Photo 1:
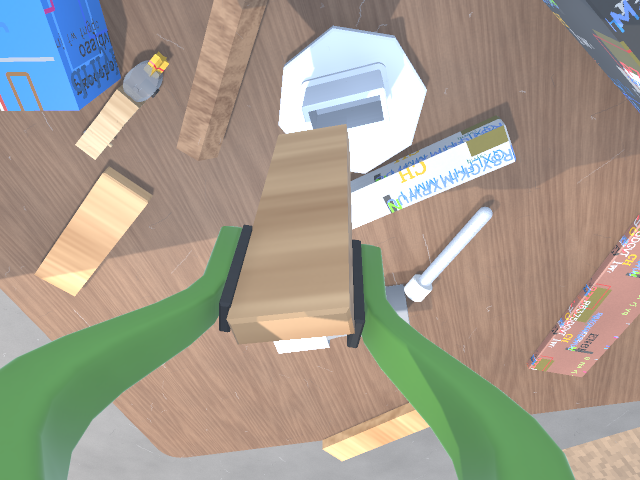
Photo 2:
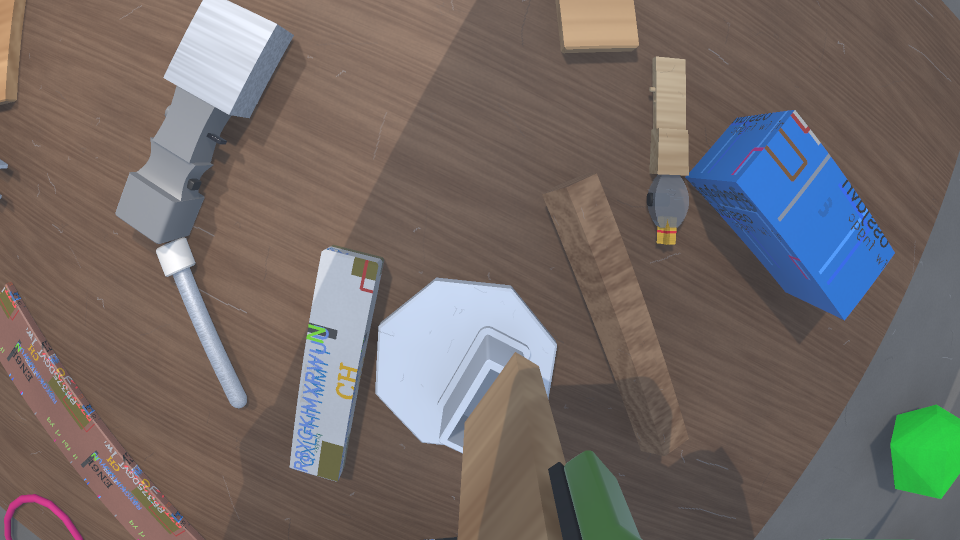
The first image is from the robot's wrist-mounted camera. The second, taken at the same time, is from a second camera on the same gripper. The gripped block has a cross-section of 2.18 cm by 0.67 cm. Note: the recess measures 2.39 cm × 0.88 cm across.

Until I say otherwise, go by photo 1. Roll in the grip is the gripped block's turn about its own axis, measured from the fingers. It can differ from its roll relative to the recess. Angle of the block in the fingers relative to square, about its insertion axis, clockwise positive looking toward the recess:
-18°
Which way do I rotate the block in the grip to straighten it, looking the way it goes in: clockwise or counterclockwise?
clockwise
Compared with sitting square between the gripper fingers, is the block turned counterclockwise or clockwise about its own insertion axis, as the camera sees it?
Counterclockwise
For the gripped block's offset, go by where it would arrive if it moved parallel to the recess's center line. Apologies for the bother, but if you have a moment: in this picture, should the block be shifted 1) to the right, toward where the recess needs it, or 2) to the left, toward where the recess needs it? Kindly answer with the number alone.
1
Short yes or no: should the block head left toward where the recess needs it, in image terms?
No
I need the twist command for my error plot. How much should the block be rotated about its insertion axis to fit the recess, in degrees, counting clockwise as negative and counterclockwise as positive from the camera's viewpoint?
4°
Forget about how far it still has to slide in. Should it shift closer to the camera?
Yes
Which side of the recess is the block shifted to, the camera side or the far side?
The far side, 4 mm.
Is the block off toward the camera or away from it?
away
